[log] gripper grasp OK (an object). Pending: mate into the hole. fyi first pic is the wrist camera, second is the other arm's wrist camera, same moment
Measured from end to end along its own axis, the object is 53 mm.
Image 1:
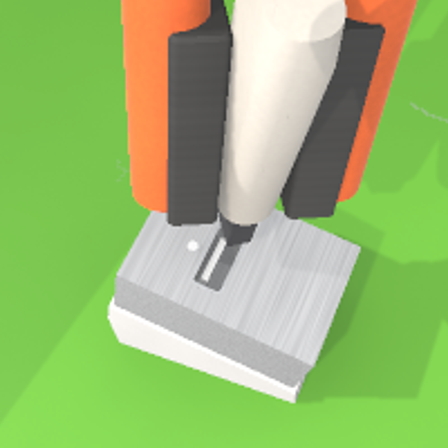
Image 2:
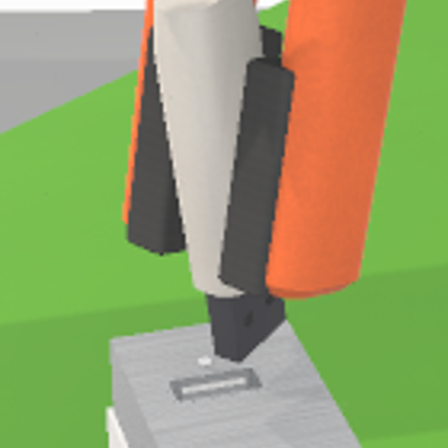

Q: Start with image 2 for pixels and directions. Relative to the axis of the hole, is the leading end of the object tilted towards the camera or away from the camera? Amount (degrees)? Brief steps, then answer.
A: If it were straight, the object would be seen about 56° from end-on
It's seen about 55° from end-on
Its back end leans 56 - 55 = 1° towards the camera, so its leading end points away from the camera
Final answer: Away, 1 deg
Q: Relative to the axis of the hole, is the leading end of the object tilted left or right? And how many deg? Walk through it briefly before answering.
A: Leading end at [251, 338]
50 mm back along its center line: [203, 13]
If it were straight, that would be at [256, 5]
The difference has a component of 53.2 px left
At about 8.01 px/mm, that's 53.2 / 8.01 = 6.6 mm
Its back end leans asin(6.6 / 50) = 8° that way, so its leading end points right
Final answer: Right, 8 deg
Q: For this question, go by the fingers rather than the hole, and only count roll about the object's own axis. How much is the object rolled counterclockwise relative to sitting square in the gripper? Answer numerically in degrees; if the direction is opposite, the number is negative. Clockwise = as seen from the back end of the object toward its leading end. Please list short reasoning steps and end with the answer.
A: Across its leading end, its midline runs from [238, 334] to [264, 342]
Square in the fingers, that would run from [240, 333] to [262, 343]
So it's rolled about 9° counterclockwise
Final answer: +9
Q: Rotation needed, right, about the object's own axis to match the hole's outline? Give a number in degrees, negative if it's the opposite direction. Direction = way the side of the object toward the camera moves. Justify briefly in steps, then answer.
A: Across its leading end, its midline runs from [238, 334] to [264, 342]
Matched to the hole, that would run from [246, 329] to [256, 346]
So it's rolled about 38° right
Final answer: -38
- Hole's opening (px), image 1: [219, 258]
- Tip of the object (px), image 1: [230, 214]
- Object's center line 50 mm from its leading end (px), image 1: [291, 8]
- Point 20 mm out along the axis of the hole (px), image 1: [242, 198]
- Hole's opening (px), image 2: [215, 384]
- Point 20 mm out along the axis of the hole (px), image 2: [215, 265]
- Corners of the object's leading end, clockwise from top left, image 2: [214, 356], [261, 312], [287, 319], [240, 365]
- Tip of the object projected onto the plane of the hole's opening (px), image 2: [250, 372]
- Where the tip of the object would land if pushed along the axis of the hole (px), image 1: [224, 231]
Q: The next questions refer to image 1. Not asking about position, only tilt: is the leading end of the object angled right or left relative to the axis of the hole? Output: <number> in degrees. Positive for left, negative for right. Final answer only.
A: -1
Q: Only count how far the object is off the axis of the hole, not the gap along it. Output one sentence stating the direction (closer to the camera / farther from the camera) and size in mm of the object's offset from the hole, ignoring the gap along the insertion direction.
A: The object is 5.9 mm farther from the camera.
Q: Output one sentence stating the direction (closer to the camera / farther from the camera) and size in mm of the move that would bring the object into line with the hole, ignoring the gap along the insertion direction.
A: Move it 5.9 mm closer to the camera.
